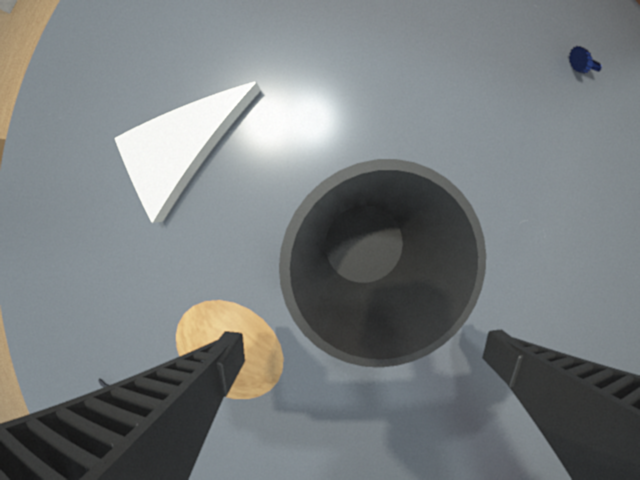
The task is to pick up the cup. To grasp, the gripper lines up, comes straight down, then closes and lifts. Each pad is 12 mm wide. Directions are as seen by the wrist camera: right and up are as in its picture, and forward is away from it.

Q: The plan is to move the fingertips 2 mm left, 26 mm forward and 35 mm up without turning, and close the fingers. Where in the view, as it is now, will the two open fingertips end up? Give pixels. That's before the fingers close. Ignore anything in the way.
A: [252, 262] and [462, 265]

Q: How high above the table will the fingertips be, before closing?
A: 23 mm

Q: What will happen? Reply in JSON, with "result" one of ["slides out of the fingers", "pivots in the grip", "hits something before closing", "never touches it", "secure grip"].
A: {"result": "secure grip"}

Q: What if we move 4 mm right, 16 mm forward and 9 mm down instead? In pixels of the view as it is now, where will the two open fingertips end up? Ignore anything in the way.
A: [261, 352] and [472, 349]

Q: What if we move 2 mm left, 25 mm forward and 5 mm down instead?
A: [254, 339] and [457, 338]

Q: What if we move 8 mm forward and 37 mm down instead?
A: [254, 408] and [465, 403]
